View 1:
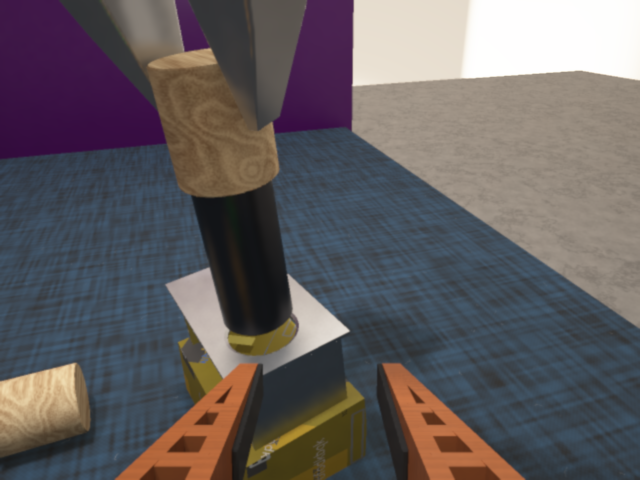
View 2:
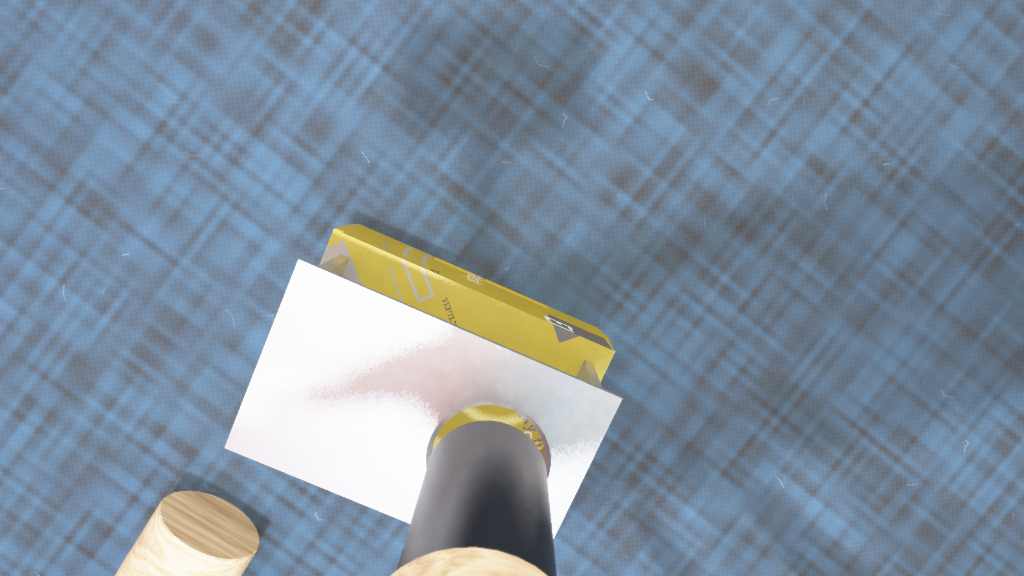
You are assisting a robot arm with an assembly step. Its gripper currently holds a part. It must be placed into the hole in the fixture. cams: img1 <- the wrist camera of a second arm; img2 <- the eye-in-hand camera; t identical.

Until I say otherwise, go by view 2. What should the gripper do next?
It's lined up and straight, so push it straight in.
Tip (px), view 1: [258, 315]
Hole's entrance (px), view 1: [261, 329]
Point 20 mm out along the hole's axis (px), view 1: [253, 292]
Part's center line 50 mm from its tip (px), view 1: [237, 212]
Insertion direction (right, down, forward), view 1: [0.10, 0.86, 0.50]
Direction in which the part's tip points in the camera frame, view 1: [0.10, 0.86, 0.50]
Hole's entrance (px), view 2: [488, 461]
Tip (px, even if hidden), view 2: [487, 474]
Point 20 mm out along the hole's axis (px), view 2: [484, 497]
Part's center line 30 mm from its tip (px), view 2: [481, 536]
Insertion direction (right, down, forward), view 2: [0.01, -0.17, 0.99]
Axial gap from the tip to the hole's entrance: 8 mm
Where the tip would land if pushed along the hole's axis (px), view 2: [488, 461]
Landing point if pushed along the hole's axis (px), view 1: [261, 329]
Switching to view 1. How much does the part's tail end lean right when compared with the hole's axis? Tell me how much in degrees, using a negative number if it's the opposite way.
0
